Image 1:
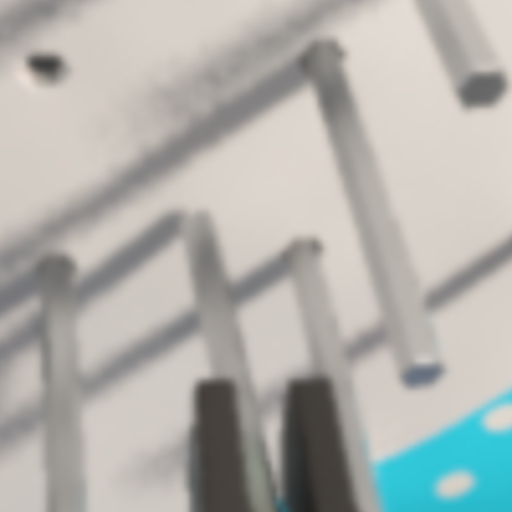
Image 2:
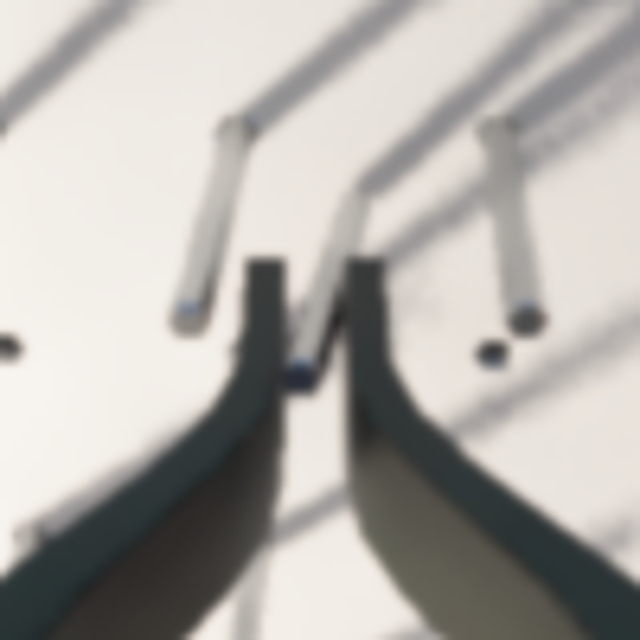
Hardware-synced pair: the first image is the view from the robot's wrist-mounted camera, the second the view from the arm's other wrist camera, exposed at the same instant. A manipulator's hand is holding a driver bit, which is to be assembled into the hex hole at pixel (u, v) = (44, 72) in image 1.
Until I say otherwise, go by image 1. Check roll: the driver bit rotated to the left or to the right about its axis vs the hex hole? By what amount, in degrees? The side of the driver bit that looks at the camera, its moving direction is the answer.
Hard to tell from this view: probably between 6° left and 31° right. I'd look again from closer, or from another side.
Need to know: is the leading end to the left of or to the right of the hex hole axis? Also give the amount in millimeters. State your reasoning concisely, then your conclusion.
Leading end at [196, 219], hex hole at [44, 72]
Gap along the axis ≈ 1.5 mm
Pushed straight in, it lands at [195, 210]
Its miss has a component of 135.8 px to the right
Scale that way ≈ 9.17 px/mm
Offset = 135.8 / 9.17 = 14.8 mm
So: right, 14.8 mm
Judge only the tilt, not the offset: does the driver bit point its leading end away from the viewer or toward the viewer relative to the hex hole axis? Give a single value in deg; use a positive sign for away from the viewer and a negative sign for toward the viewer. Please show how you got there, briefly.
Leading end at [196, 219]
30 mm back along its center line: [246, 446]
If it were straight, that would be at [230, 427]
The difference has a component of 23.3 px away from the viewer
At about 6.06 px/mm, that's 23.3 / 6.06 = 3.8 mm
Its rear end leans asin(3.8 / 30) = 7° that way, so its leading end points toward the viewer
So: -7
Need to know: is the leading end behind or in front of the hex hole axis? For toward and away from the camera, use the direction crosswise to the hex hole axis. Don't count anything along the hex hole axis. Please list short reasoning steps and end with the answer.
Image 1: leading end at [196, 219], hex hole at [44, 72]
Image 2: leading end at [354, 205], hex hole at [494, 354]
Let g be the gap along the axis, d the offset away from image 1's camera, and s the offset to the right in image 1
s ≈ 14.8 mm
In image 1 it looks 17.2 mm out along the axis: 0.59 g + 0.8 d - 0.08 s = 17.2
In image 2 it looks -18.4 mm out along the axis: 0.51 g - 0.86 d - 0.03 s = -18.4
Solving: g = 1.6 mm, d = 21.8 mm
So: behind
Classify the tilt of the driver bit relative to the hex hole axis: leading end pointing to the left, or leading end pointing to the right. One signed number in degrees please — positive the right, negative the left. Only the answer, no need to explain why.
-3
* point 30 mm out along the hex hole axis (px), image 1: [50, 277]
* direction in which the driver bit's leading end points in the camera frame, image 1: [-0.11, -0.67, 0.73]
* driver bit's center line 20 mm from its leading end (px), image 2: [336, 265]
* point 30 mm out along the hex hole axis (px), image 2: [508, 499]
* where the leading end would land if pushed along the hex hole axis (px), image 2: [354, 199]
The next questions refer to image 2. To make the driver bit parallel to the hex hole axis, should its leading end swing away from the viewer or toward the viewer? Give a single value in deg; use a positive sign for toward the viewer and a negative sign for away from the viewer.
7
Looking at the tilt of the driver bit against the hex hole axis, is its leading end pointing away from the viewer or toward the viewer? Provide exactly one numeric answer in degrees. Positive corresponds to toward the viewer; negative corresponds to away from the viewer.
-7
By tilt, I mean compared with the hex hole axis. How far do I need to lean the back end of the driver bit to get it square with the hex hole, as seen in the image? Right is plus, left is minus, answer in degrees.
3°
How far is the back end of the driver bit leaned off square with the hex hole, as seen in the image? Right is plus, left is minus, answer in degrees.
-3°
